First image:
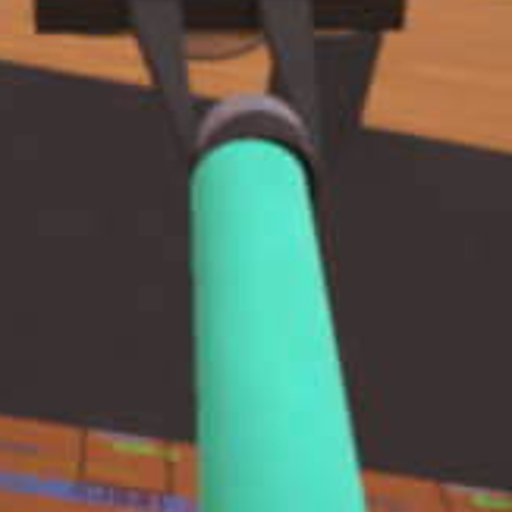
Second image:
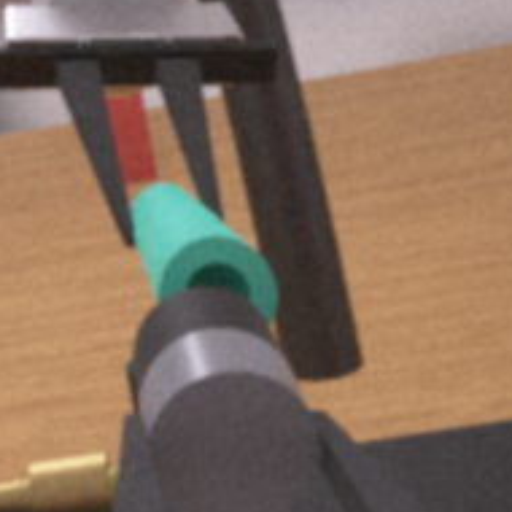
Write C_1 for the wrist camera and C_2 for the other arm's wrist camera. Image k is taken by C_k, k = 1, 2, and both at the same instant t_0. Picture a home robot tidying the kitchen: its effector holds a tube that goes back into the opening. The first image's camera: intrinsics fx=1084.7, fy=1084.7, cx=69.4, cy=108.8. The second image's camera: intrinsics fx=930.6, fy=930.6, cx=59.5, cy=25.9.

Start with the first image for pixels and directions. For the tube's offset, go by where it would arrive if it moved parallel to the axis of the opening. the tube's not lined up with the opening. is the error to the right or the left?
to the left

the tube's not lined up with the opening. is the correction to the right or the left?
to the right

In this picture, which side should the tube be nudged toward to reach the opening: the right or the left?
It should be nudged toward the right.

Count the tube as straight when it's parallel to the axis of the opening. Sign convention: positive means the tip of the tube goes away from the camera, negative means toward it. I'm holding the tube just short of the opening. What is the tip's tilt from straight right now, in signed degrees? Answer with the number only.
-12

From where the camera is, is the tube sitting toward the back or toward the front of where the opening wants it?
front

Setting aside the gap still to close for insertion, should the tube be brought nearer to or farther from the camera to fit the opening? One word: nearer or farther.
farther

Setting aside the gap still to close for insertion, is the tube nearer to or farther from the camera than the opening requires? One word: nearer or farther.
nearer

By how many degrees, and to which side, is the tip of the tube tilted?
5° to the right

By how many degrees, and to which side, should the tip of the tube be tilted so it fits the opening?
5° to the left
